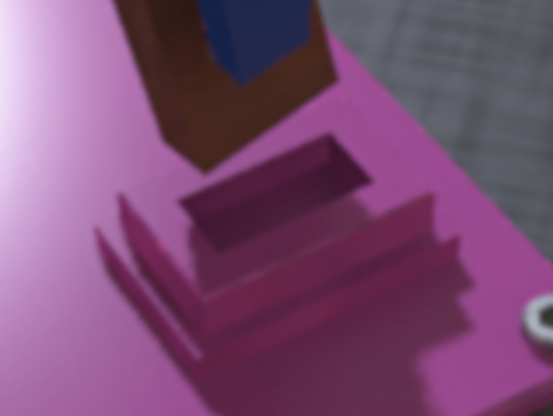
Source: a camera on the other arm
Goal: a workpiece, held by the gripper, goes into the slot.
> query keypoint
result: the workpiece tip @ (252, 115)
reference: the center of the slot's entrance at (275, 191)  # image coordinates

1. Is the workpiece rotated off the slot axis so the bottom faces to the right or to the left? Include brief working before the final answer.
Bottom at (252, 115)
10 mm back along its center line: (228, 39)
If it were straight, that would be at (249, 39)
The difference has a component of 21.1 px to the left
At about 10.53 px/mm, that's 21.1 / 10.53 = 2.0 mm
Its rear end leans asin(2.0 / 10) = 12° that way, so its bottom points to the right
=> Right
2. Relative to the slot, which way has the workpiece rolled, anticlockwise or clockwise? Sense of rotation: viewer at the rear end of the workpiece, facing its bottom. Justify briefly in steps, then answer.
Across its bottom, its midline runs from (188, 160) to (314, 71)
Matched to the slot, that would run from (183, 155) to (319, 75)
So it's rolled about 6° anticlockwise
=> Anticlockwise
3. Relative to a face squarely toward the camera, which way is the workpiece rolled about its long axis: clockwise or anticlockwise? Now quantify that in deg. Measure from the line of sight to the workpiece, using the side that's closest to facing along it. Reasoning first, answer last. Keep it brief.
Across its bottom, its midline runs from (188, 160) to (314, 71)
Square to the camera, that would run from (174, 139) to (329, 91)
So it's rolled about 26° anticlockwise
=> 26° anticlockwise
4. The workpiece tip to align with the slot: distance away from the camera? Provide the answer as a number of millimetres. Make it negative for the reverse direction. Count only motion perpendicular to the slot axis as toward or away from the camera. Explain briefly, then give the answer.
Bottom at (252, 115), slot at (275, 191)
Gap along the axis ≈ 6.6 mm
Pushed straight in, it lands at (253, 162)
Its miss has a component of 29.6 px further from the camera
Scale that way ≈ 7.15 px/mm
Offset = 29.6 / 7.15 = 4.1 mm
=> -4.1
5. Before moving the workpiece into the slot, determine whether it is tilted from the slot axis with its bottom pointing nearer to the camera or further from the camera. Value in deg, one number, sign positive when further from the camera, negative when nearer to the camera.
-2
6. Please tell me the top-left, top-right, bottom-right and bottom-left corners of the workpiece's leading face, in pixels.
(170, 145), (295, 58), (334, 85), (207, 175)
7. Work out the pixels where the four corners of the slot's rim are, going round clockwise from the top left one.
(175, 200), (329, 131), (375, 182), (218, 254)
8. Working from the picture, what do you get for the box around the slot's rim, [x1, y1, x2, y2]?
[175, 131, 375, 254]
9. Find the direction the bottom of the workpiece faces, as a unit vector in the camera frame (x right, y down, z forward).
[0.23, 0.64, 0.73]
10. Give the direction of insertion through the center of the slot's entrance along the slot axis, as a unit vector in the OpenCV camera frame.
[0.03, 0.64, 0.77]
